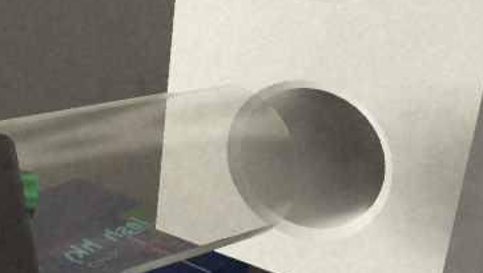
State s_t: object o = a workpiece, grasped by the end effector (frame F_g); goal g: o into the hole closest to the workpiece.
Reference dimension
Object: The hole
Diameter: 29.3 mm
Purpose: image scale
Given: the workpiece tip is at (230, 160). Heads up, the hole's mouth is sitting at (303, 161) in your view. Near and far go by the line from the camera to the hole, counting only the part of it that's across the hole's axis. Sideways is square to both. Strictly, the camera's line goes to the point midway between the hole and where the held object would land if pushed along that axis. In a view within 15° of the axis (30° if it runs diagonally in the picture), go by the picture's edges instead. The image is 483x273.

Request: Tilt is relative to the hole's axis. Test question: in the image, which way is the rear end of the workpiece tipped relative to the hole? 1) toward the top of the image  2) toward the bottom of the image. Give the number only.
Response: 1

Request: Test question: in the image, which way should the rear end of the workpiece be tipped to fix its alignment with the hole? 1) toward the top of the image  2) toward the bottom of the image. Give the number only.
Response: 2

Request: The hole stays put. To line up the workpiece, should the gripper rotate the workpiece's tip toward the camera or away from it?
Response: Rotate the tip 5.5° away from the camera.

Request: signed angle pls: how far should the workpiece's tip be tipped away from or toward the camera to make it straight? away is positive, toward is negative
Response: +5.5°

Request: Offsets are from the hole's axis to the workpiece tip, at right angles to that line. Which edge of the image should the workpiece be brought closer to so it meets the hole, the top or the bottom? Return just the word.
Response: bottom

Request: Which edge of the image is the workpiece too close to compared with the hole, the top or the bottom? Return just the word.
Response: top

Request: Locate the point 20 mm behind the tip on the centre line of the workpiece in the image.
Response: (153, 179)

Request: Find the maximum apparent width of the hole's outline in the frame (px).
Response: 153

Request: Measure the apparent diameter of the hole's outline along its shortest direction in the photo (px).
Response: 134

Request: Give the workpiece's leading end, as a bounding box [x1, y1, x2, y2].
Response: [176, 91, 293, 229]

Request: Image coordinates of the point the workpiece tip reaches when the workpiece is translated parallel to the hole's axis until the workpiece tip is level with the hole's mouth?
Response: (290, 133)
